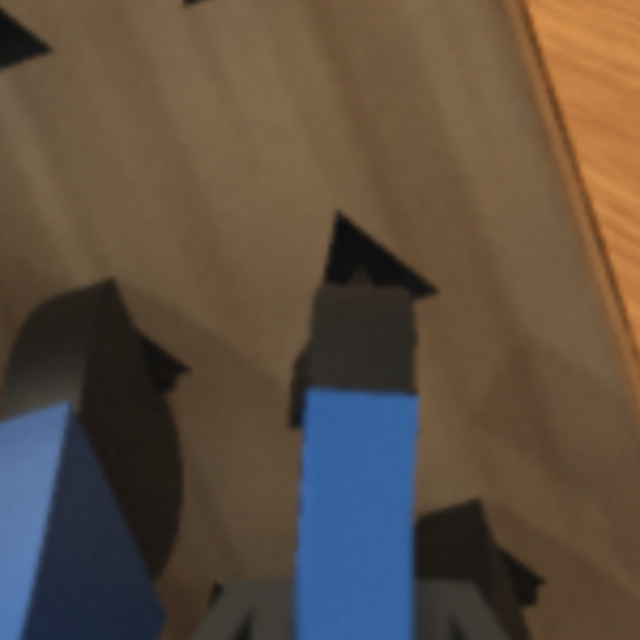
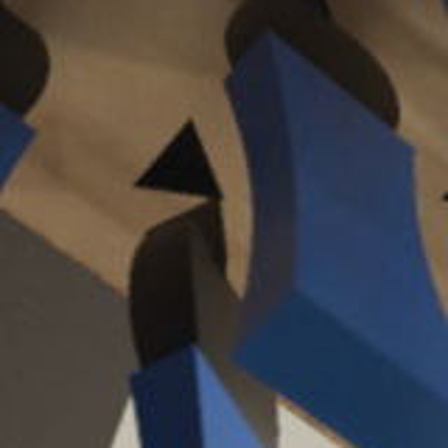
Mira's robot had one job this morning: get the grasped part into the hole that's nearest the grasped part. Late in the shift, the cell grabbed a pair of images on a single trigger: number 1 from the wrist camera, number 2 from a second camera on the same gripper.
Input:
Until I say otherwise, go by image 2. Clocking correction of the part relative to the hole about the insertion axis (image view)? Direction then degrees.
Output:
CCW 22.9 deg
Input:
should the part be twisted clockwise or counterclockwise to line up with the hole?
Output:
counterclockwise
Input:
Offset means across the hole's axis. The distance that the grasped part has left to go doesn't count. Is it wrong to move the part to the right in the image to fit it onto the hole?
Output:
Yes
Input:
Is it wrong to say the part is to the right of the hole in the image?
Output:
No
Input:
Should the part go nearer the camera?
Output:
Yes
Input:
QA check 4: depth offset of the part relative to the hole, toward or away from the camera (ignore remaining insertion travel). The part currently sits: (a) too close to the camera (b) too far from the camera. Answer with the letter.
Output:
b
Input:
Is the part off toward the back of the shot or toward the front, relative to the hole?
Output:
Toward the back
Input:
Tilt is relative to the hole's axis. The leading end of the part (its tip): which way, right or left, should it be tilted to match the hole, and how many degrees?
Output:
Right, 3.1°
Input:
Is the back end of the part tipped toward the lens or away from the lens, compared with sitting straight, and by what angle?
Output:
Away from the lens, 4.8°
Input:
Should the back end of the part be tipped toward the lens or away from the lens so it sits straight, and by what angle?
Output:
Toward the lens, 4.8°
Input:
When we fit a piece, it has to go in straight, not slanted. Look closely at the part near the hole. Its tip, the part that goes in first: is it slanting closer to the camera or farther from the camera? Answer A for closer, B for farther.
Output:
A
